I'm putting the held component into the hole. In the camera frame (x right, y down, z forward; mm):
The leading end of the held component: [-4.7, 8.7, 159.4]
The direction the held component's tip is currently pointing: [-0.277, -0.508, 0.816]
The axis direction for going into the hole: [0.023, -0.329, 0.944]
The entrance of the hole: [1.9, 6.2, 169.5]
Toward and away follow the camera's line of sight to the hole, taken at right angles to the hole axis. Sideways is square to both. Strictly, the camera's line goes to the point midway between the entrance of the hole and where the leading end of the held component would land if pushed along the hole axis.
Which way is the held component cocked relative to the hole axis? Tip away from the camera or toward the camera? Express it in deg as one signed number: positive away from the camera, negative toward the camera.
-11
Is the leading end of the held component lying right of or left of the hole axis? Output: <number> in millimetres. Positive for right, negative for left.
-6.5
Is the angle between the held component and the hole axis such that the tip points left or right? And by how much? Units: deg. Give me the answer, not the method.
Left, 18°
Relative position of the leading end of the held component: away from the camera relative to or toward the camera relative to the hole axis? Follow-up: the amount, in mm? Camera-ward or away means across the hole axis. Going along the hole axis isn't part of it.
Toward, 0.5 mm
